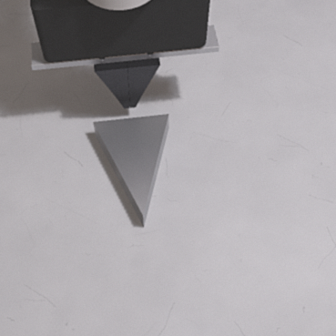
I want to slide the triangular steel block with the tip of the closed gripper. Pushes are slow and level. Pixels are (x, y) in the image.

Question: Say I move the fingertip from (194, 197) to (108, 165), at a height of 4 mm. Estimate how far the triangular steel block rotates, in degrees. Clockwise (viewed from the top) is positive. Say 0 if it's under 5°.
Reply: 55
